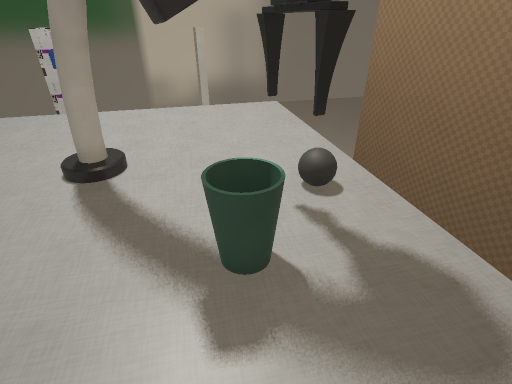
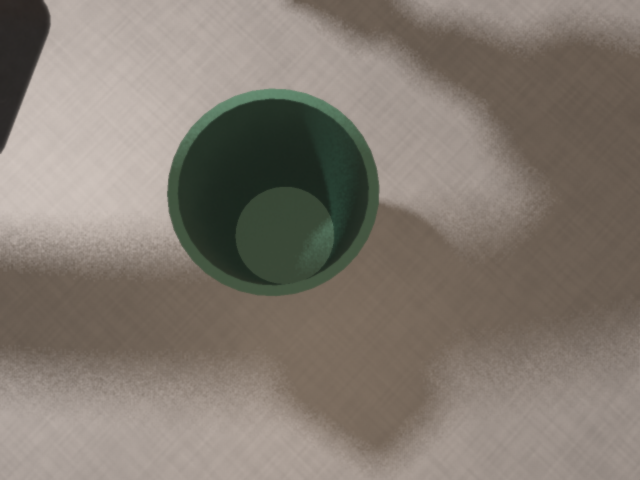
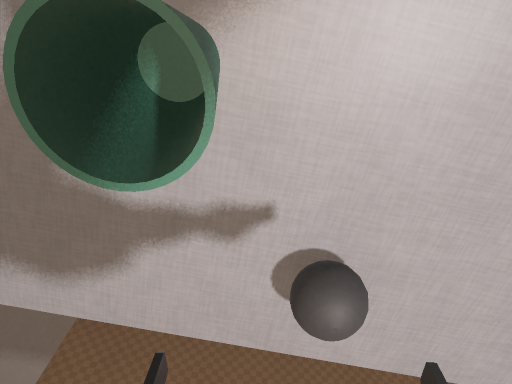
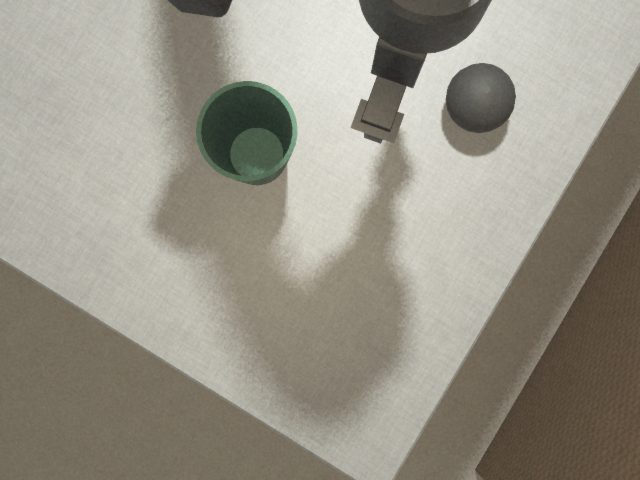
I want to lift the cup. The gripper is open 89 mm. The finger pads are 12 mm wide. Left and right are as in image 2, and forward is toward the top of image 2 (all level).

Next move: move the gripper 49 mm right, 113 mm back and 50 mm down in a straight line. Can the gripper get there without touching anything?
No
